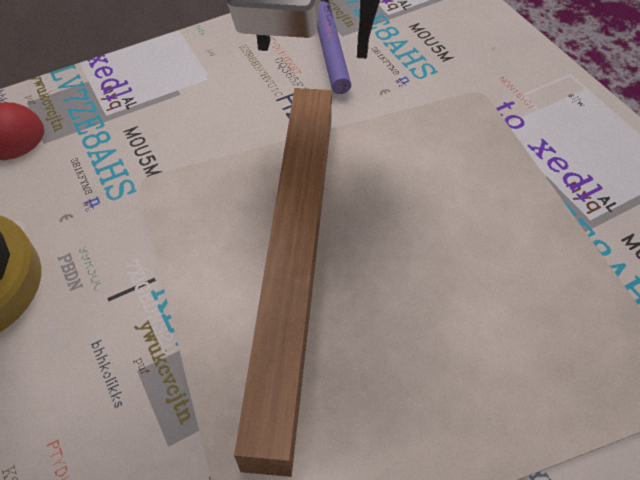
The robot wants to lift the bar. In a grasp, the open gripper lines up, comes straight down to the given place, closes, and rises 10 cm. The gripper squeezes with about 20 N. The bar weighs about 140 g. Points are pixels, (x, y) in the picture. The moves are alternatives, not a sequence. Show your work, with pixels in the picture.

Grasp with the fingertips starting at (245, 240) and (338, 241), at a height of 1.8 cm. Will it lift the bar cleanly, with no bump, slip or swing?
Way in: clear.
The fingers overlap it by 1.2 cm from their tips.
Width at the pads: 2.8 cm
Once gripped, the pads press on it about 5° from head-on.
Weight: about 140 g
Center of mass: (293, 251), 0.6 cm horizontally from the middle of where it's gripped
The pads can hold that.
Answer: Yes

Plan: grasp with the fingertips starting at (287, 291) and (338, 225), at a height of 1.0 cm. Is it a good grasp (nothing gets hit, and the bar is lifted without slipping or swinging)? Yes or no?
Way in: a finger hits the bar at (292, 278).
Answer: No
